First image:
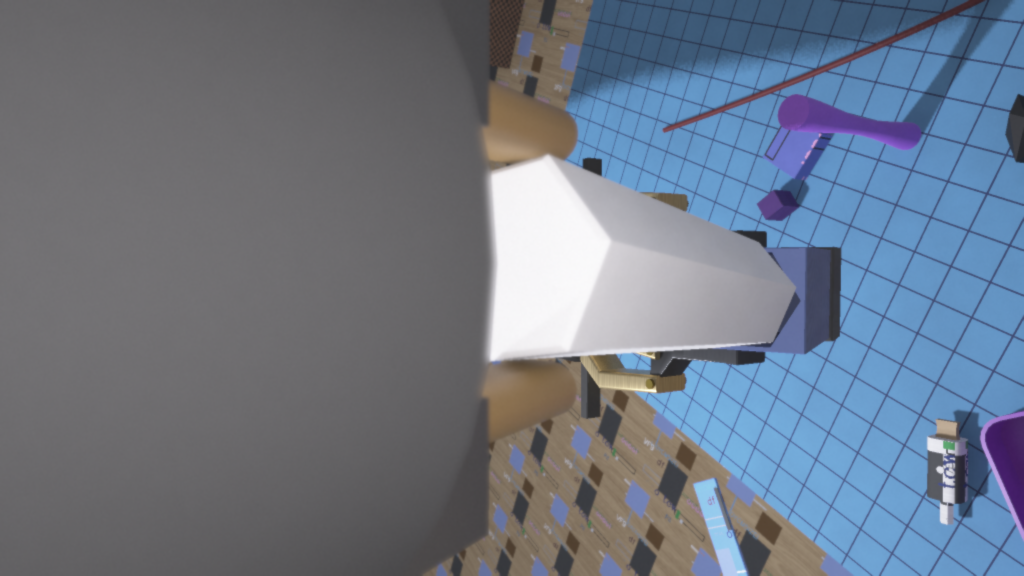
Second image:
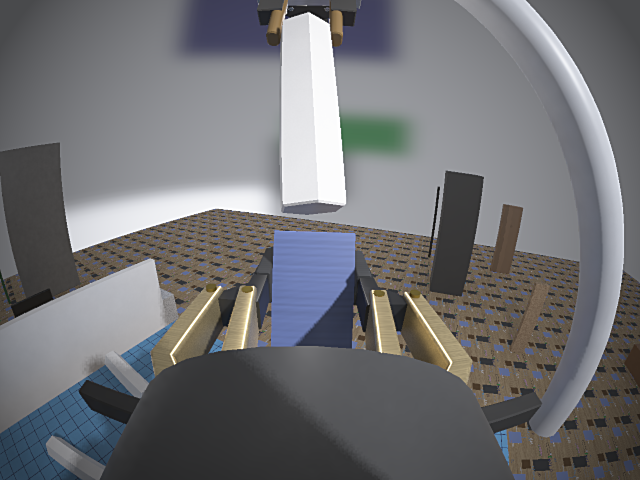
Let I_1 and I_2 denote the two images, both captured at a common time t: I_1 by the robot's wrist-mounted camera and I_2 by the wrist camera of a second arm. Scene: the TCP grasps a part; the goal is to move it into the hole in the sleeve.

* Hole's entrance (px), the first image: [742, 299]
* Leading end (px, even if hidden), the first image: [737, 295]
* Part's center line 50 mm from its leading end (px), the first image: [687, 288]
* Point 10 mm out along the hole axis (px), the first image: [735, 300]
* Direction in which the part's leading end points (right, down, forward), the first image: [0.56, 0.06, 0.82]
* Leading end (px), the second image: [312, 209]
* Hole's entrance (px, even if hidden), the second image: [314, 237]
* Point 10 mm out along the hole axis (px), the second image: [315, 219]
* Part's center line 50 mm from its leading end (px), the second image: [308, 129]
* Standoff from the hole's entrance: 16.2 mm
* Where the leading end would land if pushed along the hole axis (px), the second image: [311, 237]
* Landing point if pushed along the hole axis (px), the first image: [748, 294]
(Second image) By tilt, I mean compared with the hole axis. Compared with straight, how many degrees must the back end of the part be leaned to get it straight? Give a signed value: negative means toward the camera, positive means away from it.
+2°
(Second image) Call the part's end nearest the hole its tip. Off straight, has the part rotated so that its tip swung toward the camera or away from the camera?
Away from the camera
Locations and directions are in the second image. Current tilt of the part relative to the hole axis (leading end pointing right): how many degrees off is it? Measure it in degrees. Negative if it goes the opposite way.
5
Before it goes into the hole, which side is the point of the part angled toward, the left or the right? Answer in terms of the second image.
It's angled toward the right.
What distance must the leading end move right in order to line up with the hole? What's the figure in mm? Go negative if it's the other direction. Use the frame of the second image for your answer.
1.9
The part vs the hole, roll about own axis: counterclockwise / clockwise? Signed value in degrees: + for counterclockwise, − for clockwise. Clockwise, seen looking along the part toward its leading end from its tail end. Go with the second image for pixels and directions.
10
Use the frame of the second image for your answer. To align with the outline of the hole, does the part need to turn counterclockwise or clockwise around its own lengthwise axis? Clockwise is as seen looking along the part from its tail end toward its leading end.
Clockwise
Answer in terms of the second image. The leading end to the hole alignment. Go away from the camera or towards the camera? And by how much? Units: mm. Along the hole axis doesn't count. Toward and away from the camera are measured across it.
Towards, 2.0 mm
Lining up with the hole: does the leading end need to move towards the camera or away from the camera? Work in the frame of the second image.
Towards
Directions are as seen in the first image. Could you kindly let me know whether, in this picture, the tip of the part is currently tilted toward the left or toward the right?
The tip is tilted toward the right.
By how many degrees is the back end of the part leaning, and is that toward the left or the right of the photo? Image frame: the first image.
2°, toward the left.
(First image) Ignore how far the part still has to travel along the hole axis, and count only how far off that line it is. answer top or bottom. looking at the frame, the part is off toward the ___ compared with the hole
top
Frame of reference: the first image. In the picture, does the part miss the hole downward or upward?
It misses upward in the picture.
